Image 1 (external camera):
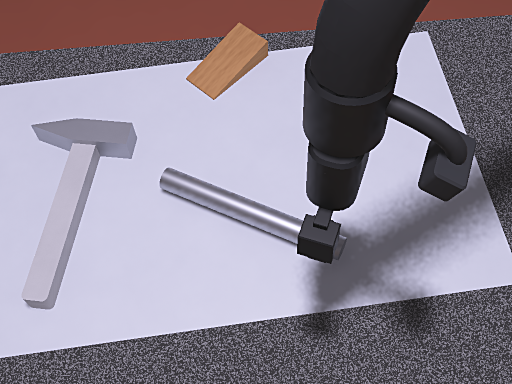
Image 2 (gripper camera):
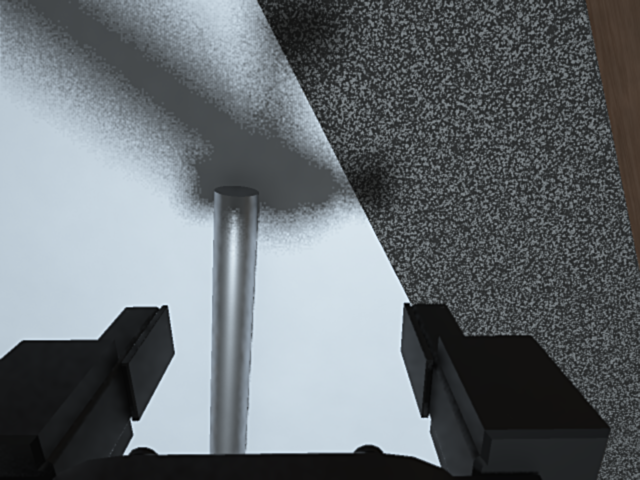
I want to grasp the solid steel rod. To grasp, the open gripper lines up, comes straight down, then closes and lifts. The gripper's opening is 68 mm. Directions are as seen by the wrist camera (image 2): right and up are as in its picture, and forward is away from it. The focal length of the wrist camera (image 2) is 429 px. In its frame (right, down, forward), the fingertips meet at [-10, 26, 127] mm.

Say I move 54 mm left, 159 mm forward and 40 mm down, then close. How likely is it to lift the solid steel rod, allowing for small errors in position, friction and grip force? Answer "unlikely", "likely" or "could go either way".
could go either way

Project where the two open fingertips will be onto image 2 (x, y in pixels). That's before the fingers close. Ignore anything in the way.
[172, 339] and [274, 338]

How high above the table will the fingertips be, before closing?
16 mm

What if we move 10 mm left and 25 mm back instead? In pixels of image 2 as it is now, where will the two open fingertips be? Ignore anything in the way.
[93, 351] and [379, 348]

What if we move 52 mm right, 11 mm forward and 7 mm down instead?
[344, 343] and [556, 341]
